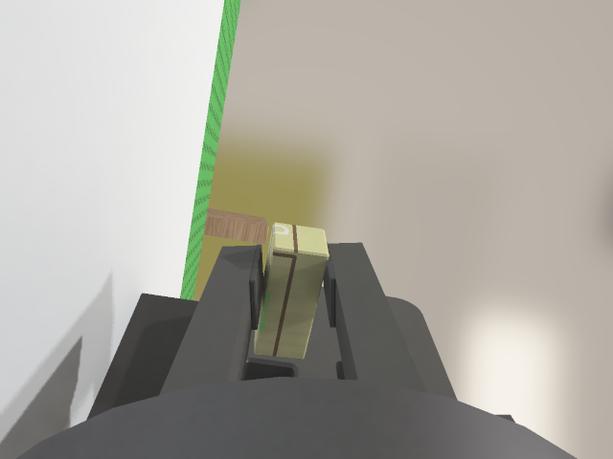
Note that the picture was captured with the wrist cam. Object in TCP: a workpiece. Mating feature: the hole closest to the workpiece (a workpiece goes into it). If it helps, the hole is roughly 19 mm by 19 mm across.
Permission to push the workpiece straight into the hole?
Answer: Yes. It's lined up and straight, so slide it straight in.

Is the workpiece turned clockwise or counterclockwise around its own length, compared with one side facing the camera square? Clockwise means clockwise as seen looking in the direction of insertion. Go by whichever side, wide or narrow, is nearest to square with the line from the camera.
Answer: Counterclockwise

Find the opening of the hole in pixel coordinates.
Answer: (269, 379)

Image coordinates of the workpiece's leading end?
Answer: (278, 341)

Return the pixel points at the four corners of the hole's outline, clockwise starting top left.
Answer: (245, 358), (294, 365), (295, 402), (242, 395)

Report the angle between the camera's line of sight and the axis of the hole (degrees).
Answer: 48

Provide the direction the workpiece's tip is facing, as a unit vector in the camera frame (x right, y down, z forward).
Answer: [-0.18, 0.86, 0.47]

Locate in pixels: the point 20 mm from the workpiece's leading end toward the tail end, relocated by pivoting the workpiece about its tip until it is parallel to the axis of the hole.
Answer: (289, 294)

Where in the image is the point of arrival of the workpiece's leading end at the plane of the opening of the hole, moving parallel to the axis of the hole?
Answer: (269, 379)
